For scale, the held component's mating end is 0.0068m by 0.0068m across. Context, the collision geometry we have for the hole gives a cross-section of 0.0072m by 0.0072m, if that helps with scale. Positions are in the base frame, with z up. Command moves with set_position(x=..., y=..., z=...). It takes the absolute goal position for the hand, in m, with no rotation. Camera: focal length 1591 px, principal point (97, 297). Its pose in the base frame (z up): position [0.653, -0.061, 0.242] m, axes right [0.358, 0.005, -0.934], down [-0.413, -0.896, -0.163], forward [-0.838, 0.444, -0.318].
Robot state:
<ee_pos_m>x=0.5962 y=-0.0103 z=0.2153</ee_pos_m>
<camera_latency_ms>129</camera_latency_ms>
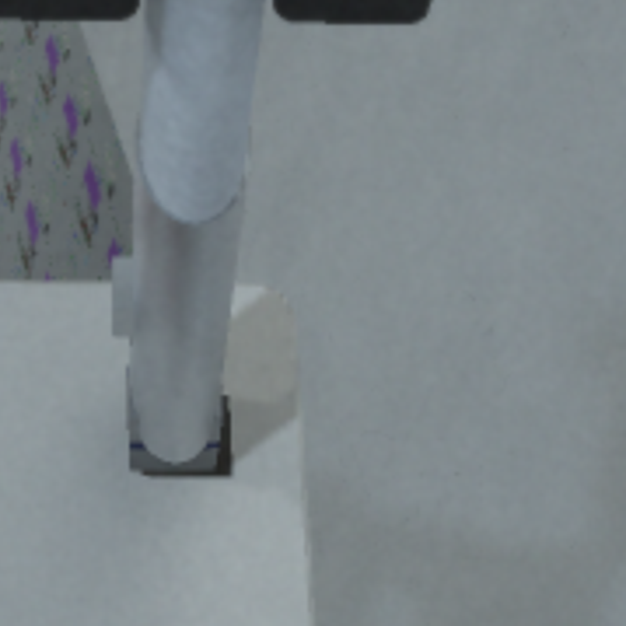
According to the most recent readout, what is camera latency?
129 ms

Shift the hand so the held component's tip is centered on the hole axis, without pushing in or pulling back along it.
set_position(x=0.5966, y=-0.0103, z=0.2141)
